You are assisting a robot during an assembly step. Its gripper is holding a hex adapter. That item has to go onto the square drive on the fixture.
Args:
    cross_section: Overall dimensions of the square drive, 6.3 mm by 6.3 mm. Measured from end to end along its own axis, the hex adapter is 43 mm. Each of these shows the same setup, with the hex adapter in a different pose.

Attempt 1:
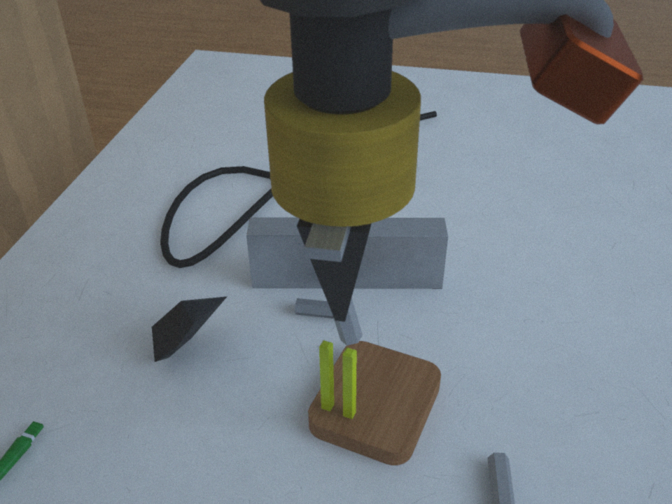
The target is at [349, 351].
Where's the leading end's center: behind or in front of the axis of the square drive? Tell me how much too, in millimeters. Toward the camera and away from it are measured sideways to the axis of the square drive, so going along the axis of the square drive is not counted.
1 mm in front
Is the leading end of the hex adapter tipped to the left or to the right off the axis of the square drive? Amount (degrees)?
13° right
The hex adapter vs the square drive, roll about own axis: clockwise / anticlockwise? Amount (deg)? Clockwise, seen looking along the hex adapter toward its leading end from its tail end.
1° clockwise
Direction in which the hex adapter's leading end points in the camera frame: [0.24, 0.82, 0.52]

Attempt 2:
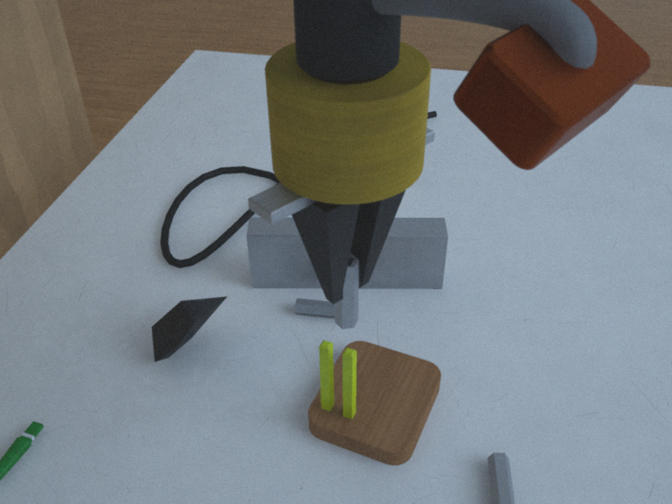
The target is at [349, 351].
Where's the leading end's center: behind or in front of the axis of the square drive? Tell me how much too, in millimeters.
4 mm in front
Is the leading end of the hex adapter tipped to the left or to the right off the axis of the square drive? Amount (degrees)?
0°
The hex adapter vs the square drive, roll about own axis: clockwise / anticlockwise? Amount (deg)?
2° anticlockwise
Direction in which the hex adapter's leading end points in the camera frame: [0.01, 0.78, 0.62]

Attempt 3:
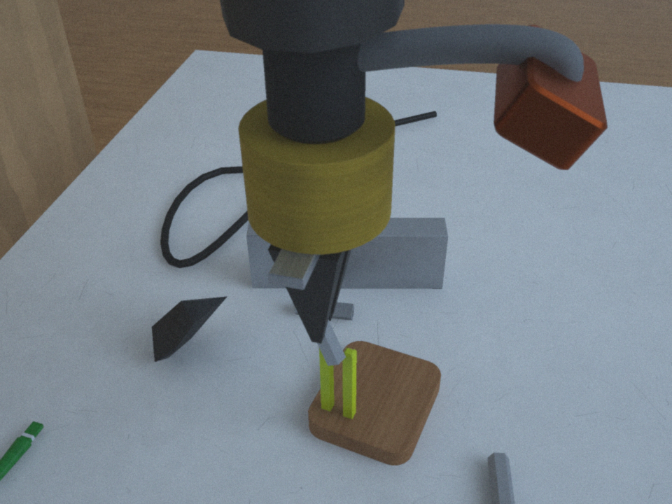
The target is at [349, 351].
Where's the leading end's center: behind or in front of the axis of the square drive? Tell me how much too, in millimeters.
8 mm in front
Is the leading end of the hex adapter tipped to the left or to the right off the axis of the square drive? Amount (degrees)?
19° right
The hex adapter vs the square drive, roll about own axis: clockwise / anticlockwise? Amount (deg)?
18° clockwise
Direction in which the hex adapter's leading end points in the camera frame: [0.34, 0.81, 0.48]

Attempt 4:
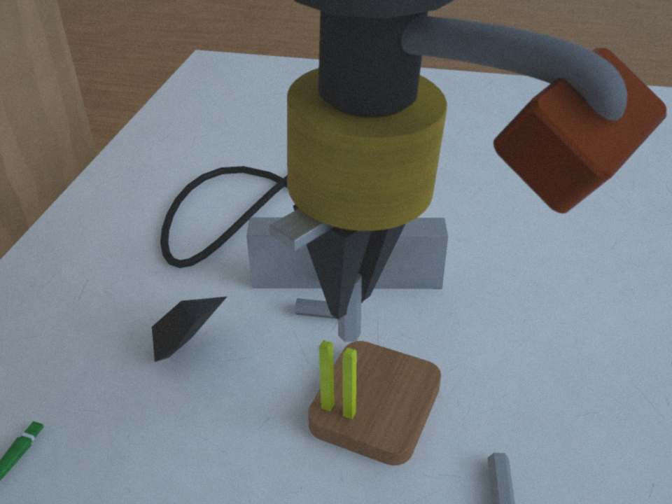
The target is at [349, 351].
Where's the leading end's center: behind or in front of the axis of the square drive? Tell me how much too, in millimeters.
0 mm
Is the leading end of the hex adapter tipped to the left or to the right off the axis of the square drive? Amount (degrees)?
0°
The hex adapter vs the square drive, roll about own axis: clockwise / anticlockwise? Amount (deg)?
0°
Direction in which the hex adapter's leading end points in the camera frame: [0.01, 0.78, 0.62]

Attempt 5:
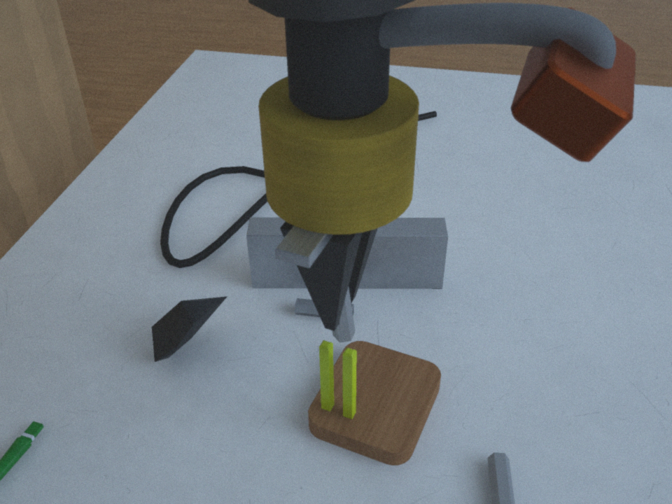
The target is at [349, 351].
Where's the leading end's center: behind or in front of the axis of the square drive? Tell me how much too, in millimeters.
1 mm behind
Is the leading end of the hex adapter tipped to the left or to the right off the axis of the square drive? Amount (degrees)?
5° right
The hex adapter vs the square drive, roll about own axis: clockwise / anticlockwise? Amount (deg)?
0°
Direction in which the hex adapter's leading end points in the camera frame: [0.11, 0.64, 0.76]

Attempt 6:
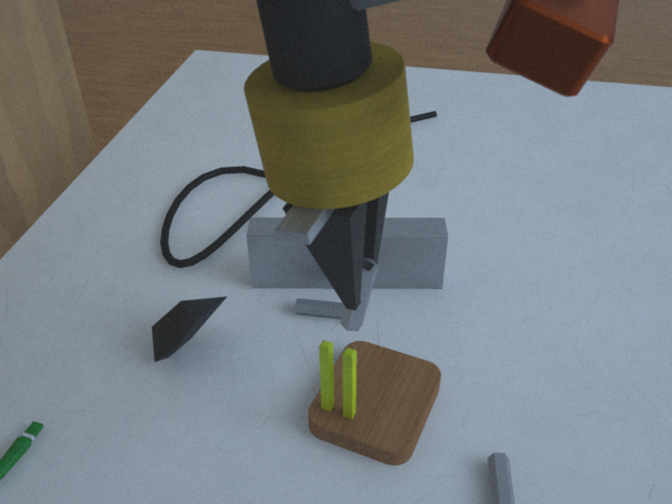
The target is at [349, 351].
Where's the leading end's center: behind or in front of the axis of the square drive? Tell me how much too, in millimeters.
3 mm in front
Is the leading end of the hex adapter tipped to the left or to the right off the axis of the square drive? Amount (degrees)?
10° left
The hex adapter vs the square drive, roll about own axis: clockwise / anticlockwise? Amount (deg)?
0°
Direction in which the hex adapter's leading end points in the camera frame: [-0.16, 0.76, 0.63]

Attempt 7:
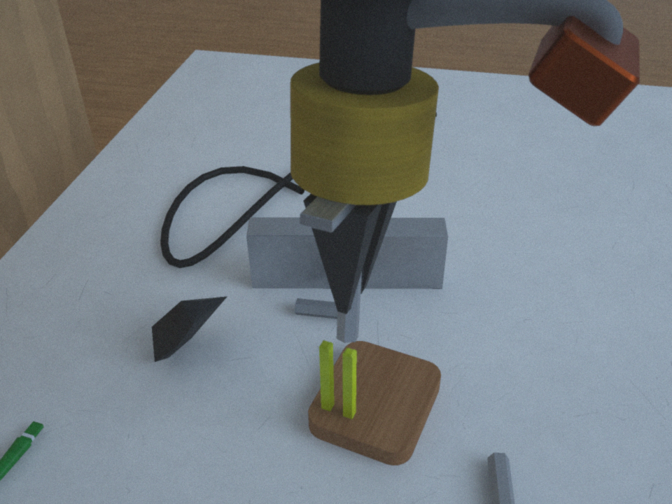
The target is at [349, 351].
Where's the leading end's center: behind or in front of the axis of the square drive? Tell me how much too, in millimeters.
0 mm
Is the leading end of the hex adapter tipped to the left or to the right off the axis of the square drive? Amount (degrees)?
3° left
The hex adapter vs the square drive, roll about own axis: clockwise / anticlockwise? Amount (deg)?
7° anticlockwise
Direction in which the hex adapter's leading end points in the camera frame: [-0.04, 0.94, 0.34]

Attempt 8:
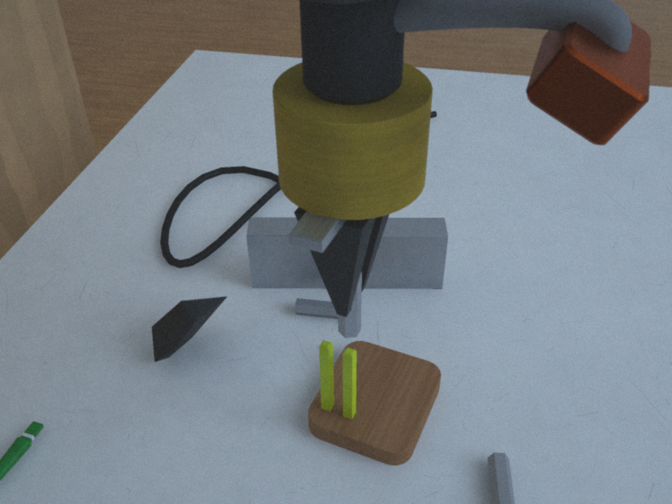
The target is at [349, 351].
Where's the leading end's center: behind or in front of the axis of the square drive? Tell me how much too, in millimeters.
0 mm
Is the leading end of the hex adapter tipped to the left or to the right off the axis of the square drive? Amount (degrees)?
0°
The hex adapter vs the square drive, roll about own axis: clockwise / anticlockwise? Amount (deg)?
0°
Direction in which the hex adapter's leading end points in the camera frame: [0.01, 0.78, 0.62]
